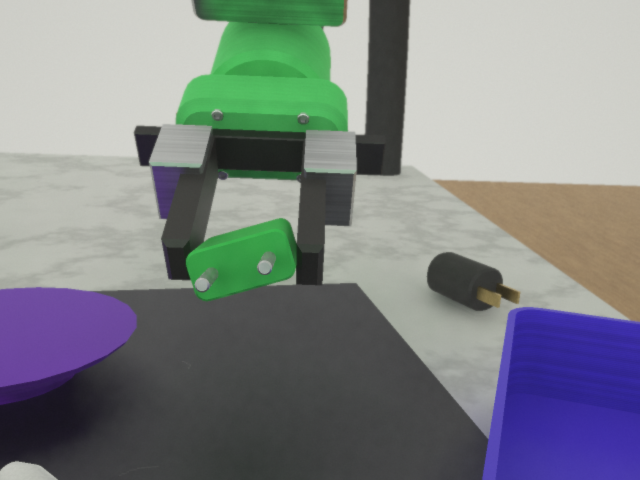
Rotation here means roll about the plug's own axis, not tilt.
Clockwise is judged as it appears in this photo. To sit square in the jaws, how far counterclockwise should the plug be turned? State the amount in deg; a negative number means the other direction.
-18
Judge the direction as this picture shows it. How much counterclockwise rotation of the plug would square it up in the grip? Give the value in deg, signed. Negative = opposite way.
-18
